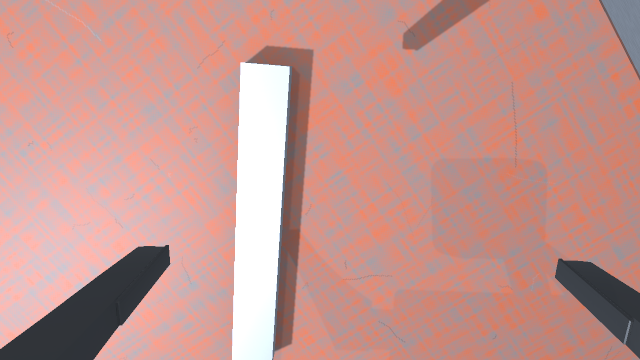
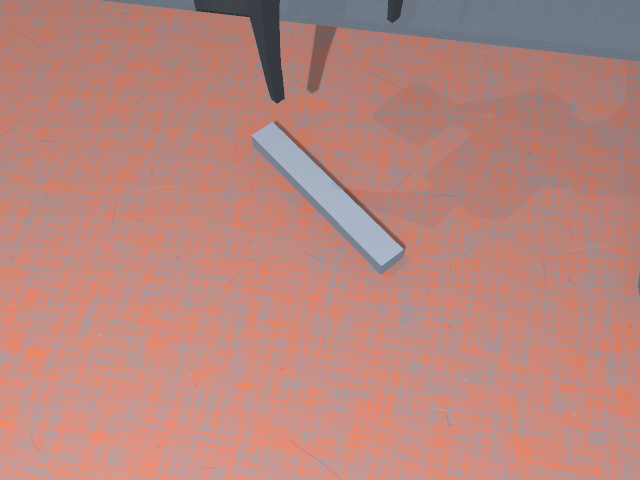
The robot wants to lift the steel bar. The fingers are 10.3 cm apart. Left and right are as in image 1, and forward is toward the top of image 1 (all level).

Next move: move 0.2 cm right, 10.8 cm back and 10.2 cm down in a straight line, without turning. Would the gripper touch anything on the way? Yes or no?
Yes
